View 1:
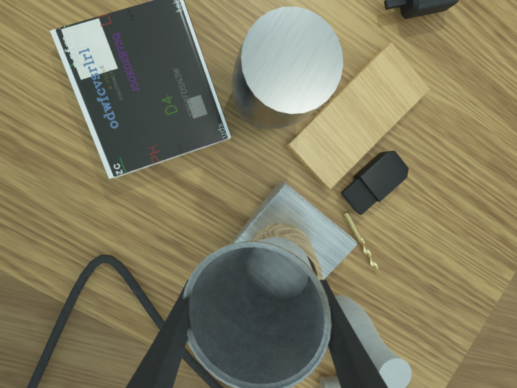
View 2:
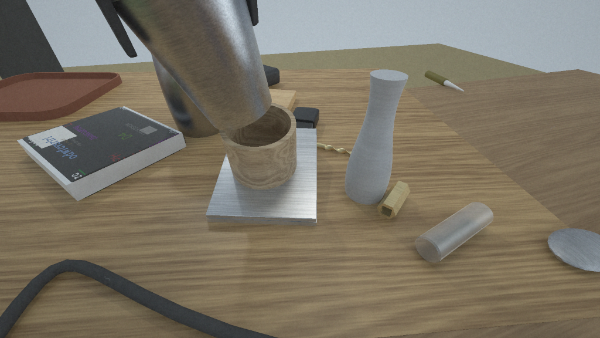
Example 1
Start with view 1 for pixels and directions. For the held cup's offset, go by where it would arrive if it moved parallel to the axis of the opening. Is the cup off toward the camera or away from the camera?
toward the camera

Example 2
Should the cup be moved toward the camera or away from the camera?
away from the camera

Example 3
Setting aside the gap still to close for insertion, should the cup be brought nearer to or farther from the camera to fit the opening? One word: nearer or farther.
farther

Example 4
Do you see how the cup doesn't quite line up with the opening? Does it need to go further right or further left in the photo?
It needs to go further right.

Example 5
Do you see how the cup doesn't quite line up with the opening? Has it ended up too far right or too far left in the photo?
It's ended up too far left.

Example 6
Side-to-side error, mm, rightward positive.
-3 mm

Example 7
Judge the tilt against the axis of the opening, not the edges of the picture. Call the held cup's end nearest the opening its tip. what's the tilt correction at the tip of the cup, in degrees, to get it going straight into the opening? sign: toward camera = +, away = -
+13°

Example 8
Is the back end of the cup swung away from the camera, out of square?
No

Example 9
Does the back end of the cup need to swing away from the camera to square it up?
Yes

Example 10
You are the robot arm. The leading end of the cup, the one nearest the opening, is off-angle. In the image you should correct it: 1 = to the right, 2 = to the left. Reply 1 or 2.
2
